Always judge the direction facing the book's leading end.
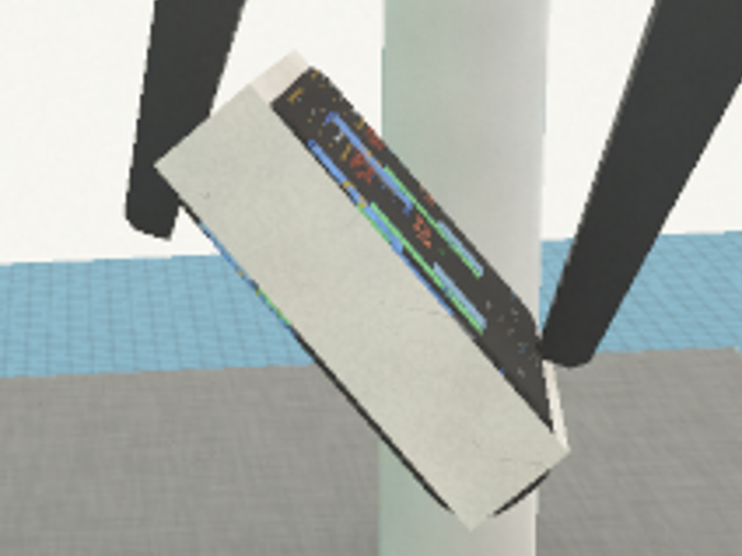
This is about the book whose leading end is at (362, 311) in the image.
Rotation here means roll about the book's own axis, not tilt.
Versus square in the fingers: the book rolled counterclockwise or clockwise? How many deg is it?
Clockwise, 32 degrees
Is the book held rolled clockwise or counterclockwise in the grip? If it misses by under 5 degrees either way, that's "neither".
Clockwise
